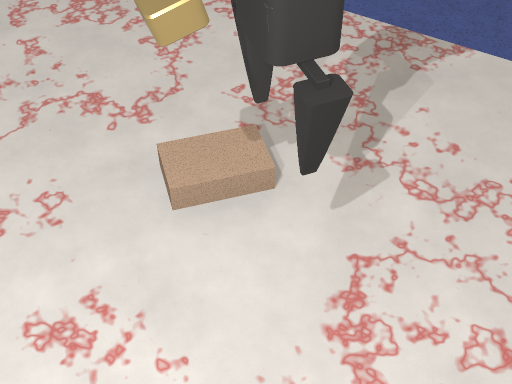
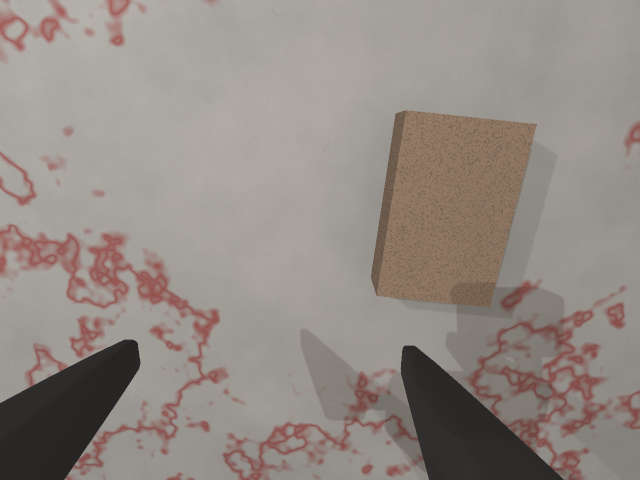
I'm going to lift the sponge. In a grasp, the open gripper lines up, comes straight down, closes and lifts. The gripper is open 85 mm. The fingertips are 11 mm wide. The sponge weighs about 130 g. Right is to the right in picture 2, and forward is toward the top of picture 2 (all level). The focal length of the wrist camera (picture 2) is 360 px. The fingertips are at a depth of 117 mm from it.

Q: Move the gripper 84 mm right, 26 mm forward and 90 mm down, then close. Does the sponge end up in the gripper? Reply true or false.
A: true

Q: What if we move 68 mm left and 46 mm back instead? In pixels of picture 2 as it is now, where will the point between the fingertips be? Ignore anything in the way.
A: [88, 465]

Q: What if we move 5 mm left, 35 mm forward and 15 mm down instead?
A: [258, 237]

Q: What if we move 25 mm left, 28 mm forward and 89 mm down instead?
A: [246, 213]

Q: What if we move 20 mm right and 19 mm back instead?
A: [331, 405]
